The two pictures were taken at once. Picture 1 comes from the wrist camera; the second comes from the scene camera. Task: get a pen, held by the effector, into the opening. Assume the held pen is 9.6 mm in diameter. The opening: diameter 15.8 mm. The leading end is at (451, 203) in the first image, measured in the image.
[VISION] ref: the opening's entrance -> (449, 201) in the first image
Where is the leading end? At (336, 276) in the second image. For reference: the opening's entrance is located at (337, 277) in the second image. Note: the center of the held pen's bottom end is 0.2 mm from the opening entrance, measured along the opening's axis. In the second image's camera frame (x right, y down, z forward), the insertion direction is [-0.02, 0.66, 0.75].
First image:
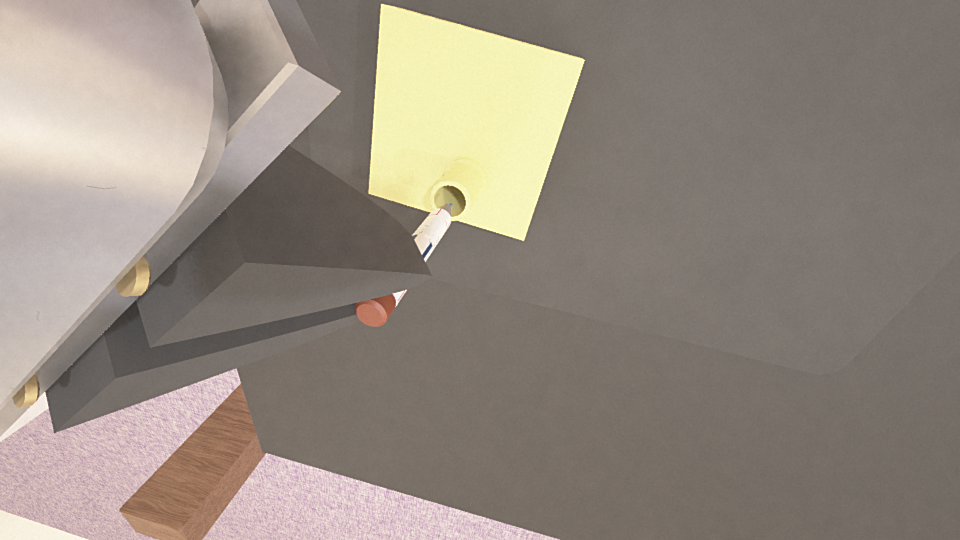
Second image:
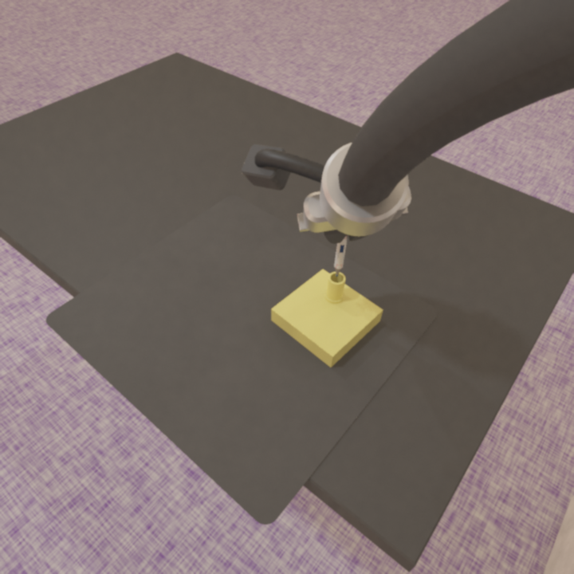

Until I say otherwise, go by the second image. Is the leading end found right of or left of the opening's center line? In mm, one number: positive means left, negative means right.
0.4
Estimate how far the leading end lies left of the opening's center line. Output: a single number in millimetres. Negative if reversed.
0.4
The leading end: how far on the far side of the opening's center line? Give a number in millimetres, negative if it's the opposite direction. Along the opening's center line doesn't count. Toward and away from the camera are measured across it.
1.3
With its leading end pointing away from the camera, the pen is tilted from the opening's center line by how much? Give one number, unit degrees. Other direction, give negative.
0
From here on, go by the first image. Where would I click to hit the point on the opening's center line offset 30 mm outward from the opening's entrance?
(430, 227)
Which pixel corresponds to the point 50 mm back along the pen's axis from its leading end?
(415, 253)
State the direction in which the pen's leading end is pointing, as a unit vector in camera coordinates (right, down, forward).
[0.20, -0.50, 0.84]
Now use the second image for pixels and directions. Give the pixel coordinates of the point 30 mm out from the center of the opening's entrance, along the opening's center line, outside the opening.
(339, 259)
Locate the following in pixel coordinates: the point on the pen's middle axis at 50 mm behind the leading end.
(341, 245)
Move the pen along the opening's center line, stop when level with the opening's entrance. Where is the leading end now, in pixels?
(336, 277)
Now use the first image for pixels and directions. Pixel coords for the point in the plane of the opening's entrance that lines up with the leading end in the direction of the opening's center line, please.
(451, 203)
